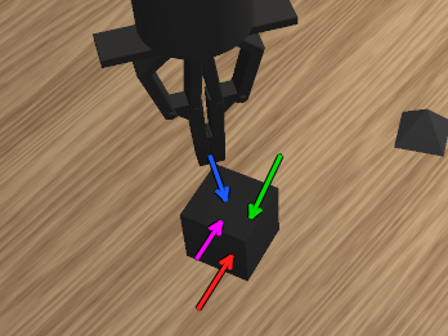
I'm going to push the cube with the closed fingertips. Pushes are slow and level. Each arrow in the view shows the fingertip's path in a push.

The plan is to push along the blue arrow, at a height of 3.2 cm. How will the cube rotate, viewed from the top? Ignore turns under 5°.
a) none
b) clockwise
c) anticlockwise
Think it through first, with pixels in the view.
The push goes from (210, 156) to (225, 199).
In the view, it goes mostly down.
The center of mass is at (231, 222). Projected to the push's height, it's at (230, 213).
The push's line passes through the center of mass.
Pushing down, through the center of mass, slides it with almost no turn.
Answer: a
